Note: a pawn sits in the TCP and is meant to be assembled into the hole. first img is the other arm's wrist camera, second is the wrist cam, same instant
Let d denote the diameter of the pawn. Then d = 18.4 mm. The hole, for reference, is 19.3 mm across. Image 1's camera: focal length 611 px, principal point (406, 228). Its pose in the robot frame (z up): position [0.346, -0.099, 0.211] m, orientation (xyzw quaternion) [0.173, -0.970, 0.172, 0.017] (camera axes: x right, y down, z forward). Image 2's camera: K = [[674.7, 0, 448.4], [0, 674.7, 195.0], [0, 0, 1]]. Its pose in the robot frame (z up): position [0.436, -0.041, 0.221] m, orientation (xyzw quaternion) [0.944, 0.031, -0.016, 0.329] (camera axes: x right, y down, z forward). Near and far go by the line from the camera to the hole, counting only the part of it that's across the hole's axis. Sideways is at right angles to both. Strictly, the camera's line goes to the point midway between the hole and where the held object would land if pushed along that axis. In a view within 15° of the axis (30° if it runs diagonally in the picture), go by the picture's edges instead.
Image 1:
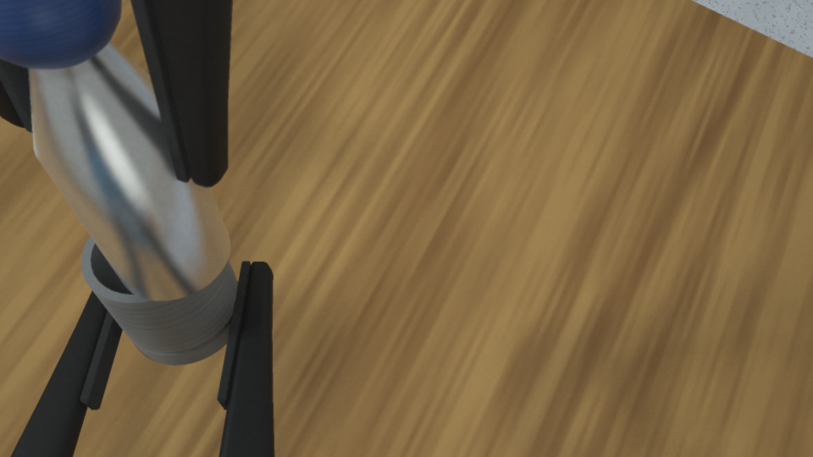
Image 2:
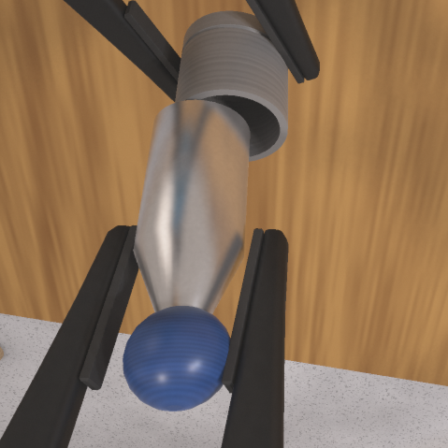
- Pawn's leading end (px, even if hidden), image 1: (175, 255)
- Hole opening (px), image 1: (149, 246)
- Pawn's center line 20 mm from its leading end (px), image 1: (133, 174)
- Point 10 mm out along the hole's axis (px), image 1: (128, 209)
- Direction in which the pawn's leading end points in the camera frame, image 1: [0.01, 0.61, 0.79]
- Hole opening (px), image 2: (231, 128)
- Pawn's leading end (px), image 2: (202, 129)
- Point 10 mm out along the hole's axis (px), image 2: (228, 166)
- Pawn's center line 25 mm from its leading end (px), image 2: (192, 234)
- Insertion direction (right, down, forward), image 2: [-0.13, -0.81, 0.57]
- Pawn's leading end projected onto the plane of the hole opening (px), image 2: (202, 128)
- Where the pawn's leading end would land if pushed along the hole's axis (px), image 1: (176, 256)
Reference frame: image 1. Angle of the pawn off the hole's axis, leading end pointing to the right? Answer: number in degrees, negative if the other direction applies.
0
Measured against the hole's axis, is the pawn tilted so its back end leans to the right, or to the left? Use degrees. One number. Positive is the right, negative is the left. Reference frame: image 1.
0
